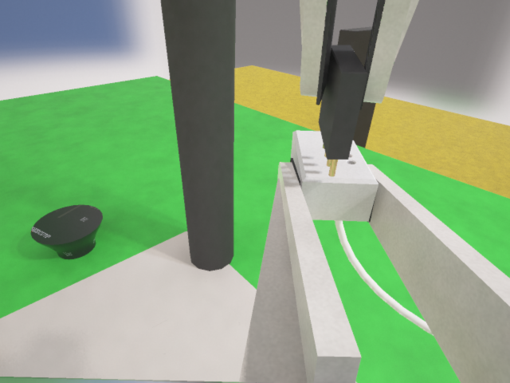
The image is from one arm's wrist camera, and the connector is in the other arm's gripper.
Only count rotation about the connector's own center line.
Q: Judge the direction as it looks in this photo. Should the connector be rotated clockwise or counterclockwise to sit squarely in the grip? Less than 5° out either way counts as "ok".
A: clockwise
